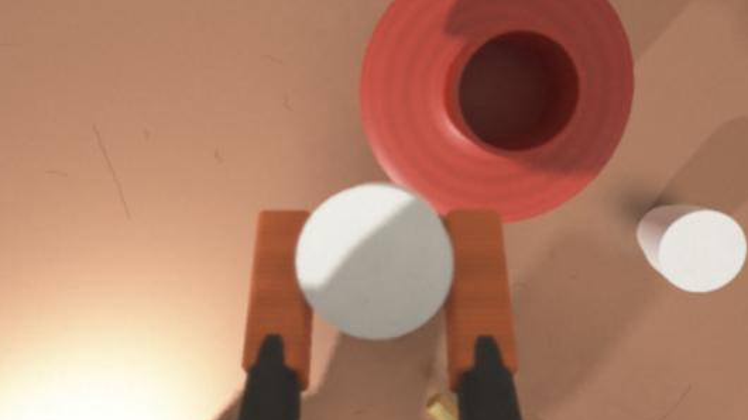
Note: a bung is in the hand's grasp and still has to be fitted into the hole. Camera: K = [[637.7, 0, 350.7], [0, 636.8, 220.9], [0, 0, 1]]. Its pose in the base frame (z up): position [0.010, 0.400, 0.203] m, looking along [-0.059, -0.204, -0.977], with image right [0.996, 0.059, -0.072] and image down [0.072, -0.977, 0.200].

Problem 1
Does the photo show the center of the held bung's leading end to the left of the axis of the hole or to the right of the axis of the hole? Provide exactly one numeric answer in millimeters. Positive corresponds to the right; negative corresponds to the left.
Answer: -24

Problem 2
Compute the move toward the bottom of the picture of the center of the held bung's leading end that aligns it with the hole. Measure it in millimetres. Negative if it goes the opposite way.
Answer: -26

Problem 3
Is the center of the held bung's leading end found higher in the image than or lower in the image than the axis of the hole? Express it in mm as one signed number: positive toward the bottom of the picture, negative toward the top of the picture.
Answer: 26

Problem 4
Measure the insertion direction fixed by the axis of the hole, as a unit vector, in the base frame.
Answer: [0.00, 0.00, -1.00]

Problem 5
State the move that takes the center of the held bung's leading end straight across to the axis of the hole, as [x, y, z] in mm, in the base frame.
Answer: [22.9, 27.3, 0.0]

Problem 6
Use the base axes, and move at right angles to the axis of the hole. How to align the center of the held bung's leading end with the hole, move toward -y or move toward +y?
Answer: +y

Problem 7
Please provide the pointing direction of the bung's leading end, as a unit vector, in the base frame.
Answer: [0.05, -0.04, -1.00]

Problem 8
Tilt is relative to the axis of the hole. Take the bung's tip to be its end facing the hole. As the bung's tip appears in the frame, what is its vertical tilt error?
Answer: Tip tilted down

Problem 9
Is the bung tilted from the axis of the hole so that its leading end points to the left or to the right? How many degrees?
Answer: Right, 3°

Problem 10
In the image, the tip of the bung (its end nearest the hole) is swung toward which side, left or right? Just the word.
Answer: right
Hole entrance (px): (518,92)
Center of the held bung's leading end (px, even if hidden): (385,233)
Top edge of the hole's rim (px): (521,30)
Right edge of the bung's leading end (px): (429,234)
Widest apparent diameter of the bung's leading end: 88 px
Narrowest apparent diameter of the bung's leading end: 86 px
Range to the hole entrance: 12.6 cm
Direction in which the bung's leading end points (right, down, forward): [0.12, -0.16, 0.98]

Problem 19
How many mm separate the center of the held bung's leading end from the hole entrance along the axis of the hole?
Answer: Unclear when looking along the axis: probably 1 to 14 mm. A look from the side would help.
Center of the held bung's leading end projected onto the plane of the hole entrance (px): (386,224)
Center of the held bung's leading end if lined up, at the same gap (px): (526,92)
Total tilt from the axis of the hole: 4°
